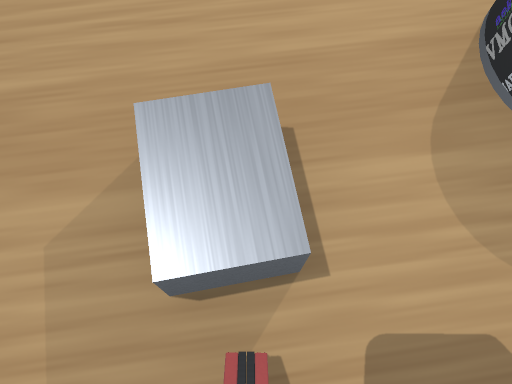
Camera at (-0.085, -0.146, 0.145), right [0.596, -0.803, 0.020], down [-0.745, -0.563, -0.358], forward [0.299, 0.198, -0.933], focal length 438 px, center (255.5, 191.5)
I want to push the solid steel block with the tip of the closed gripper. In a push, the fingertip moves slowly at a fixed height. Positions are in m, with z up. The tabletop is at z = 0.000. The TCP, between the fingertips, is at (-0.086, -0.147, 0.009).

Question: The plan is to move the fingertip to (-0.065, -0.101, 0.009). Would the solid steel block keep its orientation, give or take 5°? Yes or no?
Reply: No

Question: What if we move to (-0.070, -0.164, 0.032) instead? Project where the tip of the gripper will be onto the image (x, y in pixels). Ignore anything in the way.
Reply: (344, 355)

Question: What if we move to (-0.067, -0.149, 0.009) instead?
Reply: (289, 316)

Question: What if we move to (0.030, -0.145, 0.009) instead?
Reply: (432, 90)

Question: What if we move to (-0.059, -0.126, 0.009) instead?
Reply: (247, 250)
